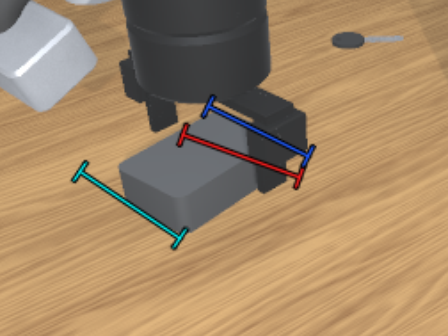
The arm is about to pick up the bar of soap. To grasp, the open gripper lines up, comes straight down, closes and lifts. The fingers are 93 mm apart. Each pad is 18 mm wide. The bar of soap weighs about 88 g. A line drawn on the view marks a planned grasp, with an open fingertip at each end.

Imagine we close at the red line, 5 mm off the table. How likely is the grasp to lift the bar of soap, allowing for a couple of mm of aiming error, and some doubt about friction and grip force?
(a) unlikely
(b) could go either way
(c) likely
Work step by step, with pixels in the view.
Open fingertips: (182, 134) and (299, 177)
Way in: clear.
The fingers overlap it by 20 mm from their tips.
Width at the pads: 54 mm
Once gripped, the pads press on it head-on.
Weight: about 88 g
Center of mass: (203, 168), 32 mm horizontally from the middle of where it's gripped
The pads can hold that.
Answer: c
